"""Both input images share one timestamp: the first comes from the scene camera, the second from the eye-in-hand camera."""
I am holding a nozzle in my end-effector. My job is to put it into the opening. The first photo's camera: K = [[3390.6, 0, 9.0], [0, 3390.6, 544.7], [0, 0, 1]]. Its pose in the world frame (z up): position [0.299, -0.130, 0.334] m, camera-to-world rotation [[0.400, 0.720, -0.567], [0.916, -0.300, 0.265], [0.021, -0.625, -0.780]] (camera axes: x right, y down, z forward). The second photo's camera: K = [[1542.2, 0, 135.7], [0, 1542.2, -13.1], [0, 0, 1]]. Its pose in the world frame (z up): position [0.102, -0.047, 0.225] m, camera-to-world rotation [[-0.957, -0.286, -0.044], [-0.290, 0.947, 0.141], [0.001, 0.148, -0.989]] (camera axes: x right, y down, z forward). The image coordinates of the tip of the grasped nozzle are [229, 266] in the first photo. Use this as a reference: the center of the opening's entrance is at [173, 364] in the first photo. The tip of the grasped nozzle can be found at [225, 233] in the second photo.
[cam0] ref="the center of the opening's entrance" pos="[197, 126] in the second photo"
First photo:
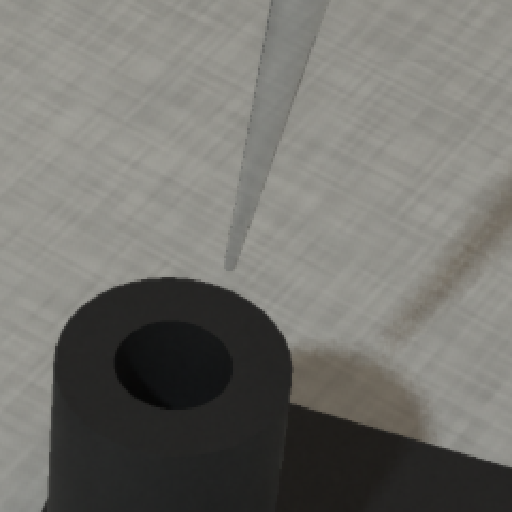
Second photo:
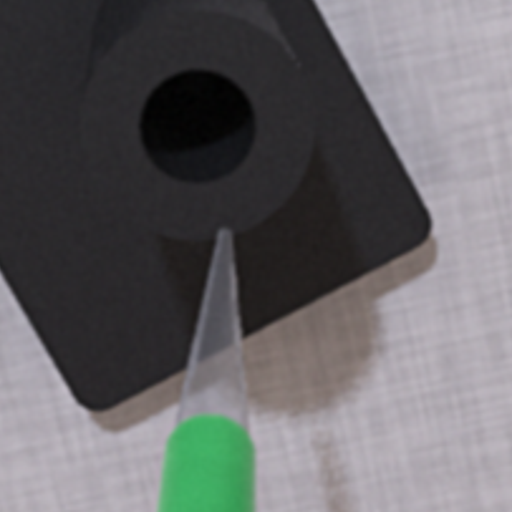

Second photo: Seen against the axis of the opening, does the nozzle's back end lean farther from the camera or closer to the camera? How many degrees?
Farther, 3°

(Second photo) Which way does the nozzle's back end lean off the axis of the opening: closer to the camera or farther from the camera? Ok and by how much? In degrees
Farther, 3°

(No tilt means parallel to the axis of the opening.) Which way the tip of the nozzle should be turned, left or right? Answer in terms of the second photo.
It should be turned to the left.

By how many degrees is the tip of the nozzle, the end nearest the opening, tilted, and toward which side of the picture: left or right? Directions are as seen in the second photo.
5° to the right

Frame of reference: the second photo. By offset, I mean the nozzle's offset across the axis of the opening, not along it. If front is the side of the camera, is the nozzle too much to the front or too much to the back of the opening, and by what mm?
Too much to the back, 10 mm.

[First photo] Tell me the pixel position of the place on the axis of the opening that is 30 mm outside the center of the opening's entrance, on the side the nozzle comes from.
[190, 167]

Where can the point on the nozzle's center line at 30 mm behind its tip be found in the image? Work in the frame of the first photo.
[281, 69]

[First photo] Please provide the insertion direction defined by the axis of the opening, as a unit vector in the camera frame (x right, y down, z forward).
[-0.02, 0.63, 0.78]

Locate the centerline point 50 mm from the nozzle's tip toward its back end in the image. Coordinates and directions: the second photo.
[208, 478]

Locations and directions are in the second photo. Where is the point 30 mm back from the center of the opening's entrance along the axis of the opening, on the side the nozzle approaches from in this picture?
[211, 205]

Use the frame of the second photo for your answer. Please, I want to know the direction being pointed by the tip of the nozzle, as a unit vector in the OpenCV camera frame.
[0.08, -0.21, 0.97]

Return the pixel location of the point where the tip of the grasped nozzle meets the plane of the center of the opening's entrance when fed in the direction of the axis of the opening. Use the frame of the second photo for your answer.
[221, 216]

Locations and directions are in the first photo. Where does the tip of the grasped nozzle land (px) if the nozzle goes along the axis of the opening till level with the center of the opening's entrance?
[225, 306]
